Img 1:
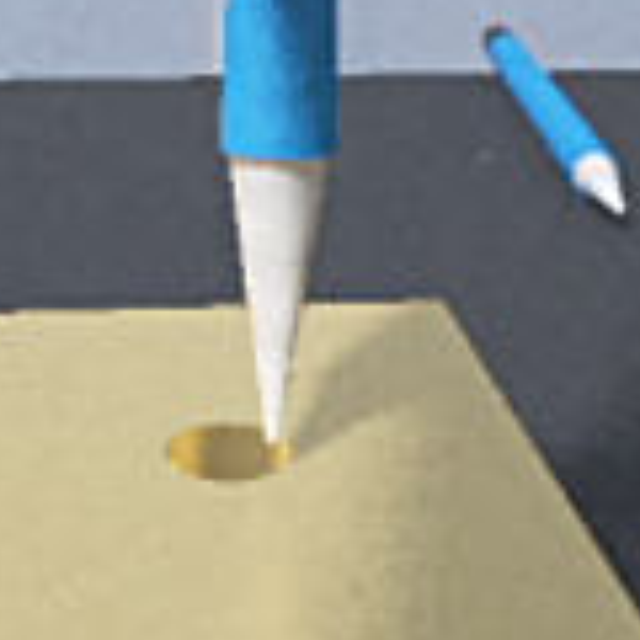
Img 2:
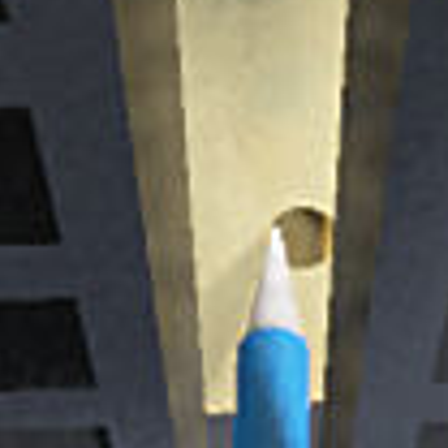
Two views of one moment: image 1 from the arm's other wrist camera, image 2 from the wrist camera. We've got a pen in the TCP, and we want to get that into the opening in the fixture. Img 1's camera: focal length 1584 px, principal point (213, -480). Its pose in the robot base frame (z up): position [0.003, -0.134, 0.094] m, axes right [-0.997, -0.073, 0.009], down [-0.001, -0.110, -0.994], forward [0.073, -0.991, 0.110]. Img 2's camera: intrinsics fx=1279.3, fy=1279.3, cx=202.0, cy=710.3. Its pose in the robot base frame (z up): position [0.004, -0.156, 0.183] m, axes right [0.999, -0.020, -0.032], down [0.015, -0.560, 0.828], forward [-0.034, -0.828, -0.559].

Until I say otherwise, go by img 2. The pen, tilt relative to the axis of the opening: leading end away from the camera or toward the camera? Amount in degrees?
8.4 degrees toward

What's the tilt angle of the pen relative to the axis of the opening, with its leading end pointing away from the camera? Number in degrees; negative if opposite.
-8.4

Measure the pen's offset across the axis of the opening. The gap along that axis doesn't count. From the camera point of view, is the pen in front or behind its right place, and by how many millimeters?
In front, 3 mm

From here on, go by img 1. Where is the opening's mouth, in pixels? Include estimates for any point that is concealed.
(227, 451)

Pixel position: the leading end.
(273, 438)

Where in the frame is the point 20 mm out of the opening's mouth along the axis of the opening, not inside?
(229, 178)

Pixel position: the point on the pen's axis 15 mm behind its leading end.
(277, 220)

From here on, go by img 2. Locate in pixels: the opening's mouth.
(301, 238)

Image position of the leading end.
(275, 231)

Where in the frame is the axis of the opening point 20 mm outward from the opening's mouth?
(303, 339)

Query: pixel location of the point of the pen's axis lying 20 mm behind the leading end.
(272, 351)

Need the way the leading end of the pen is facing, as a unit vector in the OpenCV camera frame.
[0.04, -0.90, 0.43]

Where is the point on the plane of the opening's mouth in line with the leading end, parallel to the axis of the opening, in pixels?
(275, 220)

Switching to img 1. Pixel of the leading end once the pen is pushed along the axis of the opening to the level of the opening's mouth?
(273, 470)

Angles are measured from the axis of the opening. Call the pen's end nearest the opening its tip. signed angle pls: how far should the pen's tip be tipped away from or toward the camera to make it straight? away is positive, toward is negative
+8.4°

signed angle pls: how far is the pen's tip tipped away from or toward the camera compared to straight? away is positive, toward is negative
-8.4°
